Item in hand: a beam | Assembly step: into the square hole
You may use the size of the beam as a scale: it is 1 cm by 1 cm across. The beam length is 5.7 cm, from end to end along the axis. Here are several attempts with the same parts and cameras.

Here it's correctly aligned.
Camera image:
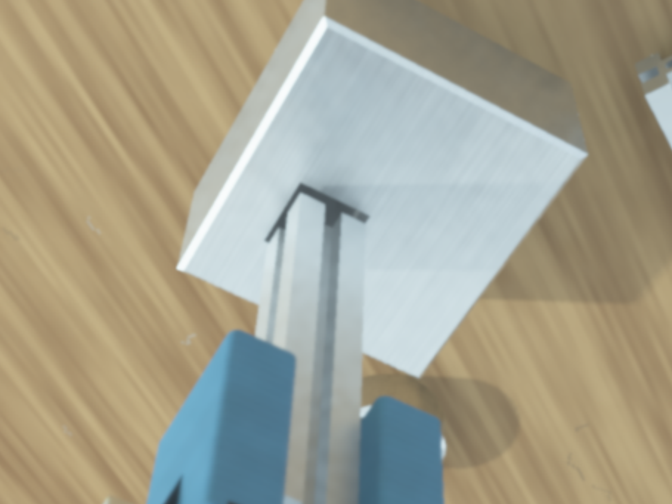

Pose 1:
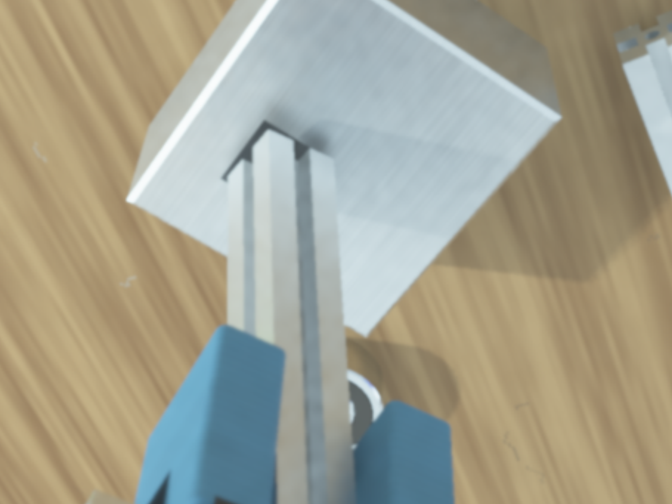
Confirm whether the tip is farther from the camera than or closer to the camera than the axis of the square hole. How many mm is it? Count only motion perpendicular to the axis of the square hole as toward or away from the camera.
2 mm closer
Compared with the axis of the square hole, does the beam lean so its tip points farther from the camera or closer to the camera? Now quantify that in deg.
15° closer
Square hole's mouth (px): (276, 170)
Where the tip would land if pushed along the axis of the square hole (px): (281, 159)

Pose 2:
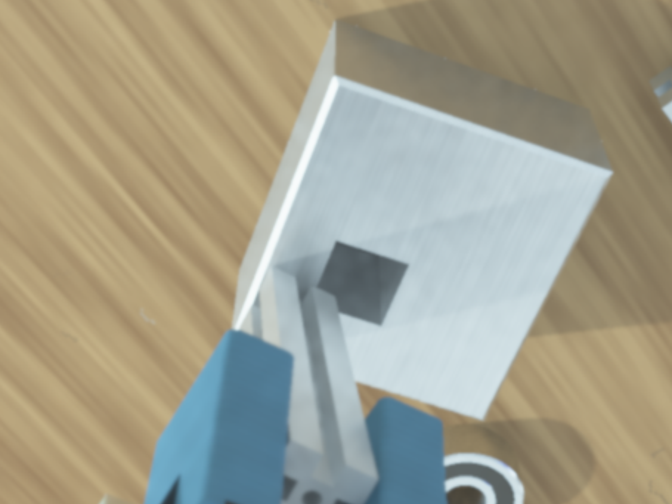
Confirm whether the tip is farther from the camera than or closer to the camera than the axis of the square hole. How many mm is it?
4 mm farther
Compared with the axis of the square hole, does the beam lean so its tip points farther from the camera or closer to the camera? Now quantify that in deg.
13° farther
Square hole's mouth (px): (359, 284)
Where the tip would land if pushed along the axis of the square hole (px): (287, 306)

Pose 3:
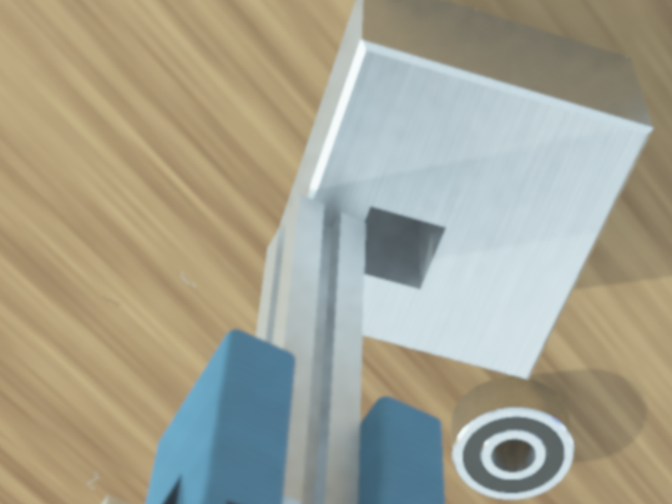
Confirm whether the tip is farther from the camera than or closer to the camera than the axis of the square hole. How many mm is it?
2 mm closer
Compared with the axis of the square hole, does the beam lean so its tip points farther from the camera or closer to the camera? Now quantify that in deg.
0°
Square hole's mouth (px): (395, 248)
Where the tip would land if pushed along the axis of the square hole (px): (316, 235)

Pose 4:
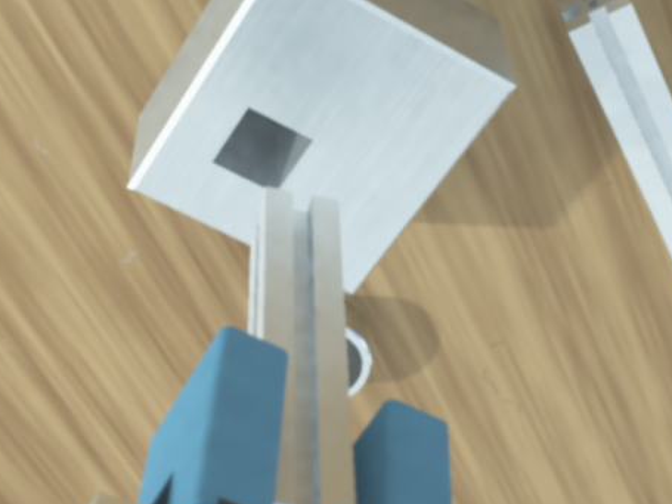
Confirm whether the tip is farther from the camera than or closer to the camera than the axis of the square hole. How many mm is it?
0 mm
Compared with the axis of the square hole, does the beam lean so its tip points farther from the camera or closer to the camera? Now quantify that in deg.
0°
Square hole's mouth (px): (262, 151)
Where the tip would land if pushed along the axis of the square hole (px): (293, 149)

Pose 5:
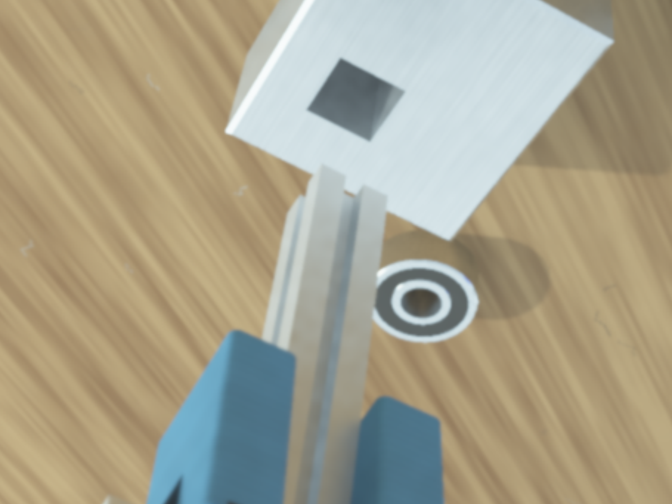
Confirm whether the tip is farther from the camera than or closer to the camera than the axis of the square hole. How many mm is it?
0 mm
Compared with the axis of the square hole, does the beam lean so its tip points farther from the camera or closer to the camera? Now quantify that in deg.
0°
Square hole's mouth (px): (355, 100)
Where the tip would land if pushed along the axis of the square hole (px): (354, 101)

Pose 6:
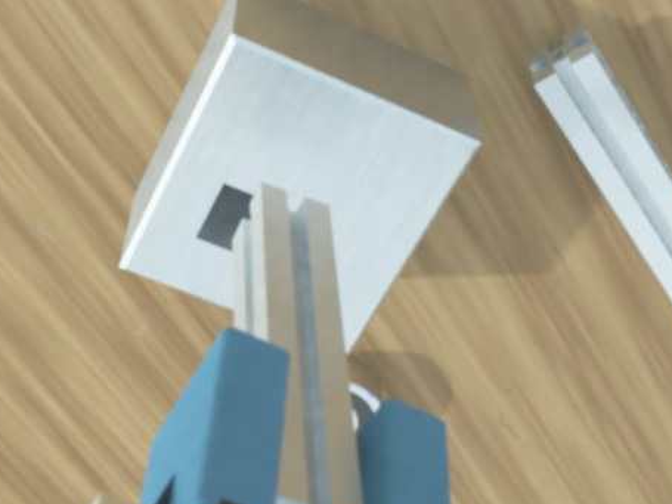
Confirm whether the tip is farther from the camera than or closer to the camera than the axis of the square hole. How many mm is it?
13 mm closer
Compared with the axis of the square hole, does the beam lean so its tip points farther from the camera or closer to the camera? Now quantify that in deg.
1° closer
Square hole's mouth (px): (242, 223)
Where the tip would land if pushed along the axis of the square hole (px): (284, 152)

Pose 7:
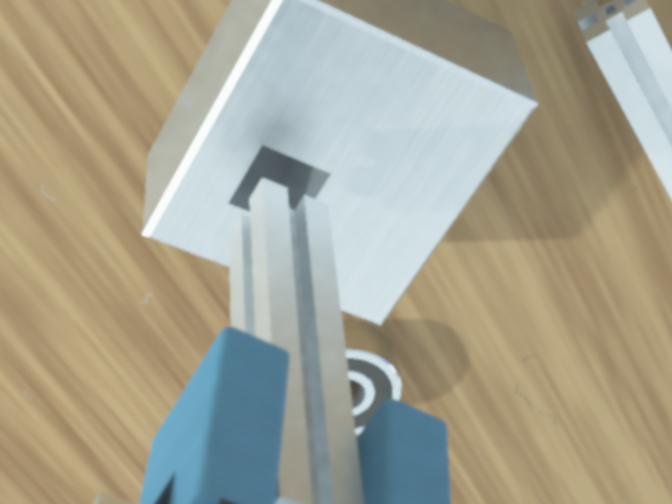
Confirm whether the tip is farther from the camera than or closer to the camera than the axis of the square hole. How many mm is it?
1 mm closer
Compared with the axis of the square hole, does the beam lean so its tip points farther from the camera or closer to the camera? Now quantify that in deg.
0°
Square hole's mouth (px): (279, 188)
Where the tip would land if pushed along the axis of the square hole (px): (275, 180)
